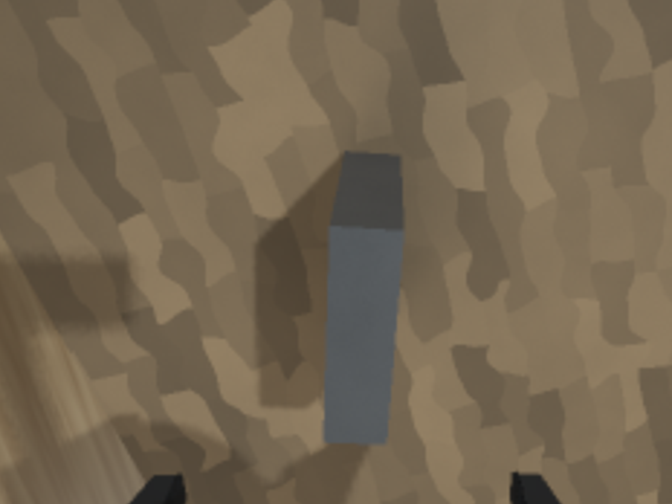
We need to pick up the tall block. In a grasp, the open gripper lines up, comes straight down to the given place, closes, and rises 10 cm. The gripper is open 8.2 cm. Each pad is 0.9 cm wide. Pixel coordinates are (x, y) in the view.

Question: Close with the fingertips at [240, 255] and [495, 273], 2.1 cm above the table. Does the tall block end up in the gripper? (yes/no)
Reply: yes
